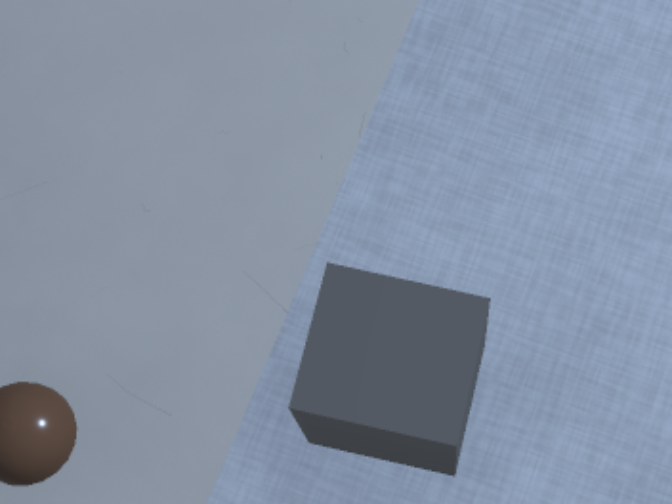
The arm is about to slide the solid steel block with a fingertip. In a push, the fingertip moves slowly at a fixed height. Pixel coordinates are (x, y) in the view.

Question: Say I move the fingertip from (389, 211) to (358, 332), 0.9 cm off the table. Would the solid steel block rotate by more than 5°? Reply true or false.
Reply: true
